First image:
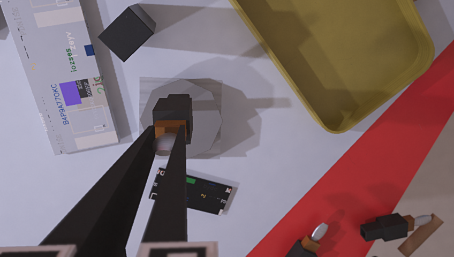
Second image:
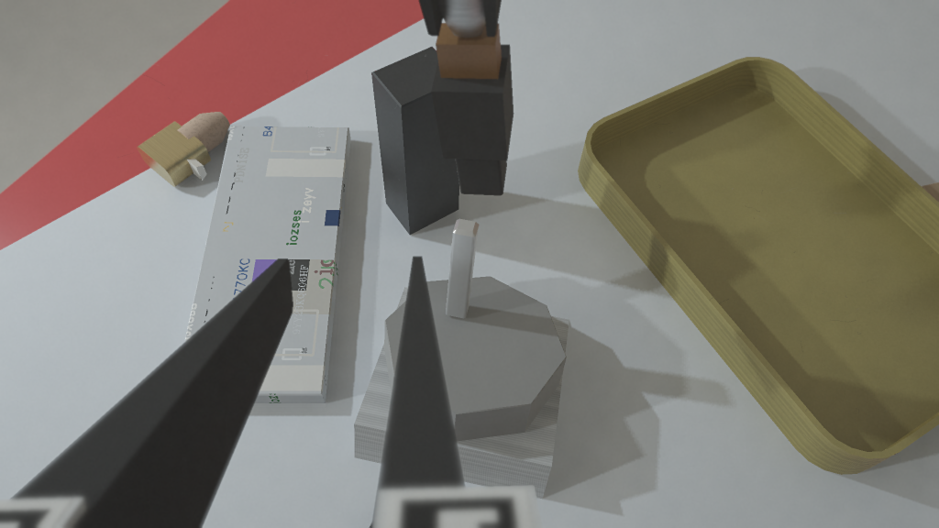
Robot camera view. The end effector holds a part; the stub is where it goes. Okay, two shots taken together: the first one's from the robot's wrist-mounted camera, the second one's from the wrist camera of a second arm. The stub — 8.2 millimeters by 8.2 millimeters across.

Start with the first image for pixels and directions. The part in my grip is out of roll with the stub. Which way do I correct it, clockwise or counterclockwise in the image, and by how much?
Clockwise, by 3°.
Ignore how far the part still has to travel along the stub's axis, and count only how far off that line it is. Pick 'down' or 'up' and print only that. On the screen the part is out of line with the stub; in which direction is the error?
up
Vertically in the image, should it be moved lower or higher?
Lower
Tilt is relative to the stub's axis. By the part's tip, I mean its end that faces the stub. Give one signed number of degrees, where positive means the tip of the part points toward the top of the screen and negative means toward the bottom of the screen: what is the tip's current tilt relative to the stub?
15
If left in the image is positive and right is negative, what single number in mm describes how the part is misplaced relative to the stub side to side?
-4 mm
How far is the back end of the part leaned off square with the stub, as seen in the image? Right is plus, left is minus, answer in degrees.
-8°
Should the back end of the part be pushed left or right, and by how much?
Right, 8°
